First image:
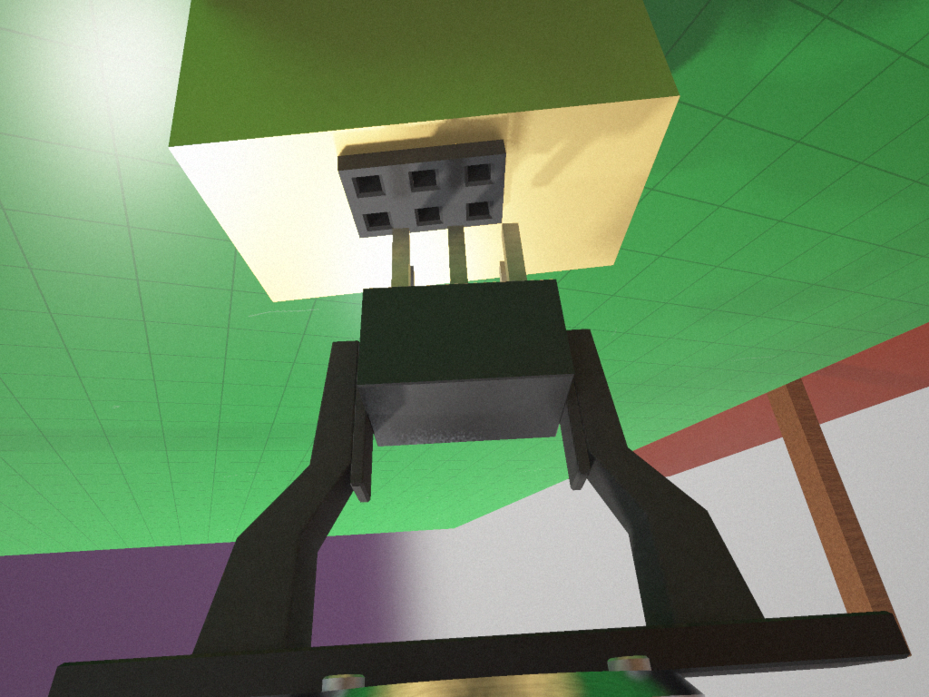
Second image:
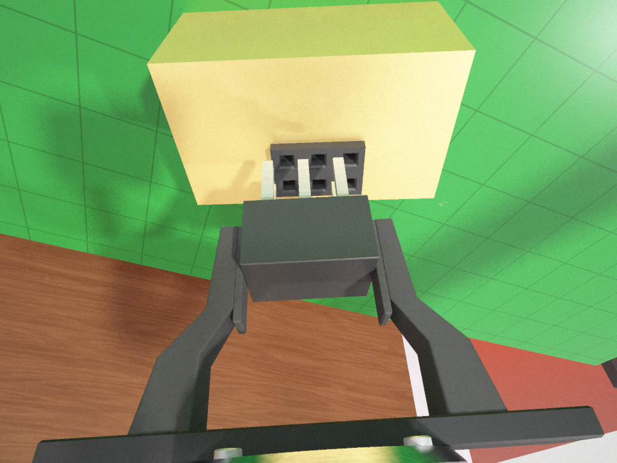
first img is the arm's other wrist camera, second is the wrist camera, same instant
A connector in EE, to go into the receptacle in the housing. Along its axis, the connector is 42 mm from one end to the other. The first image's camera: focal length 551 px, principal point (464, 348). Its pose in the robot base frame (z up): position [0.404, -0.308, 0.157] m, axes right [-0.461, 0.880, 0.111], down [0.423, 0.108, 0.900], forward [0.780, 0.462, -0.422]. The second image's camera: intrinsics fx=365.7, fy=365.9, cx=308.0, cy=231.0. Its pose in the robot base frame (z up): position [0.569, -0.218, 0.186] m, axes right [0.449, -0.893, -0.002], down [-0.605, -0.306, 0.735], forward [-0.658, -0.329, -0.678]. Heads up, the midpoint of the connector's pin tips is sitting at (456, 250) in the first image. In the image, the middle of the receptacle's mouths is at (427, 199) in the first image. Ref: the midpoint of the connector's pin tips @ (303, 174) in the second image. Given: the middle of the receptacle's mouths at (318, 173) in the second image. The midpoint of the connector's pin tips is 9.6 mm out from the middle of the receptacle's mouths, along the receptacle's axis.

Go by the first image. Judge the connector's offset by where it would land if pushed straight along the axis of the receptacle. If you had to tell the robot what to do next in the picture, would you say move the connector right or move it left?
I'd say move it left.
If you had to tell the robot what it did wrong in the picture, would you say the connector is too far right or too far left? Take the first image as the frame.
I'd say it's too far right.
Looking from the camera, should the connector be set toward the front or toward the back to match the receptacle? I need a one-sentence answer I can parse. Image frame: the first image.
It should be set toward the front.
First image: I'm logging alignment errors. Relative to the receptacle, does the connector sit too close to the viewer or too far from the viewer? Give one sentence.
It sits too far from the viewer.
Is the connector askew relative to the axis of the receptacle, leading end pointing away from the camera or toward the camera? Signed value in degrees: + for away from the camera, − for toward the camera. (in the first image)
9
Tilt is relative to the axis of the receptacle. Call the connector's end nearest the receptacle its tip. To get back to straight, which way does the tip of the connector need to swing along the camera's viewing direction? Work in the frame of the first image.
Toward the camera
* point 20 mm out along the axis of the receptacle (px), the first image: (434, 274)
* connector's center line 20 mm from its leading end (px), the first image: (460, 319)
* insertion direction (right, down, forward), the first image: [-0.11, -0.90, 0.42]
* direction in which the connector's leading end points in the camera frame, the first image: [-0.06, -0.83, 0.56]
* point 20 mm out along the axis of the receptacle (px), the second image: (319, 209)
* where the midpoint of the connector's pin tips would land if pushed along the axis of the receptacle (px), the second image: (303, 158)
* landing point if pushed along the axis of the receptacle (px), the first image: (452, 217)
